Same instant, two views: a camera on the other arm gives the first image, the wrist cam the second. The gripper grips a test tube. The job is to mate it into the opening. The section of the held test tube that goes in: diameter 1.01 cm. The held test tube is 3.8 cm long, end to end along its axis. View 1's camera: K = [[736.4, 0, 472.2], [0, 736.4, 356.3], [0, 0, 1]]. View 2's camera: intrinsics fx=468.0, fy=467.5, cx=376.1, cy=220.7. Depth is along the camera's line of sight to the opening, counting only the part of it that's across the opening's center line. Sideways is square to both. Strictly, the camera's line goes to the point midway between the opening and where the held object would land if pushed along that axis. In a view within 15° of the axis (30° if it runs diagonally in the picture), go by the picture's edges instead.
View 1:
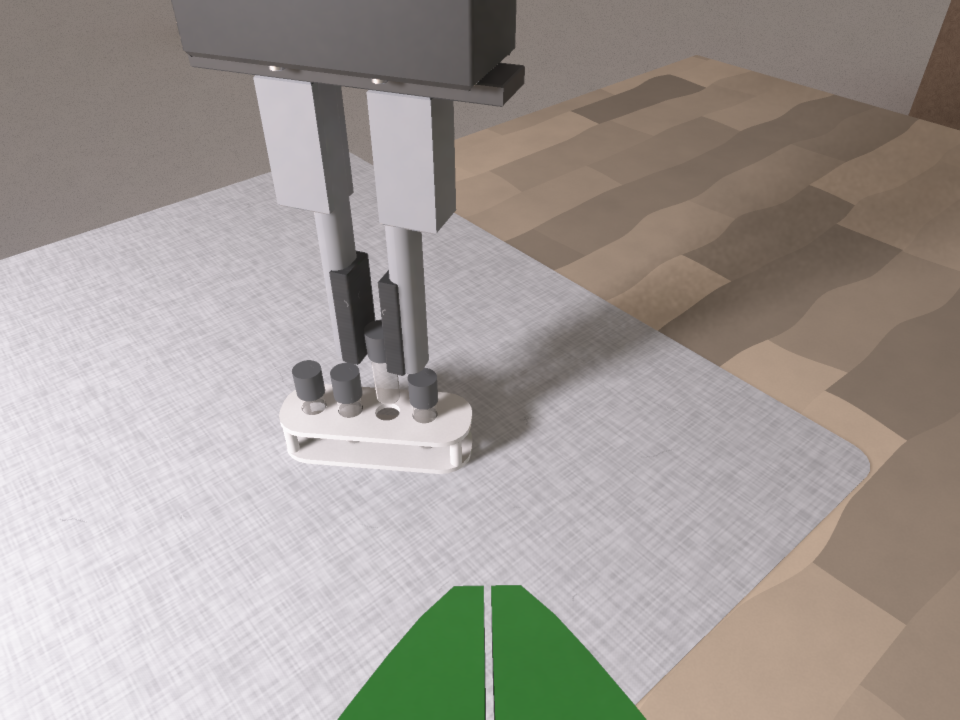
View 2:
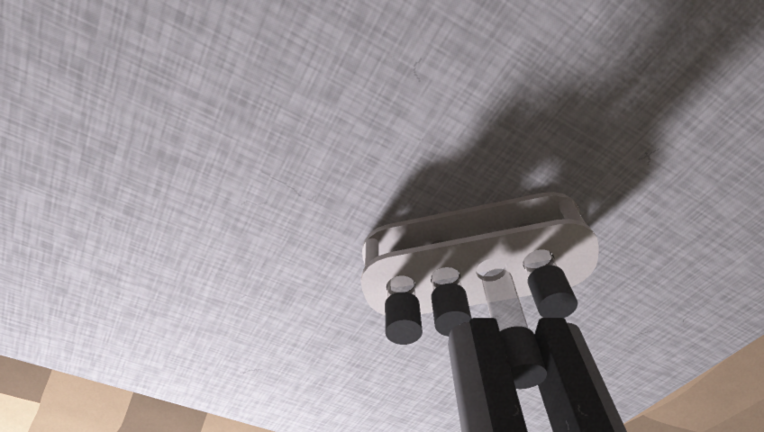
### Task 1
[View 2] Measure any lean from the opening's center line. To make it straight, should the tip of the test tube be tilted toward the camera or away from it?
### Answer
The tip should be tilted 2.5° away from the camera.
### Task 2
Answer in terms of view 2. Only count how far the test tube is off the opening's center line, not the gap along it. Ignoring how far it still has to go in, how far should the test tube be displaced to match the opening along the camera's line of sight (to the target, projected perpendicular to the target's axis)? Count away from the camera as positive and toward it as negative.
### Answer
+2 mm
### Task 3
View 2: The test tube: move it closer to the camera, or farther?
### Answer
Farther
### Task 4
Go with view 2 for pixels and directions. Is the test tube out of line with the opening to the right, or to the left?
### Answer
right
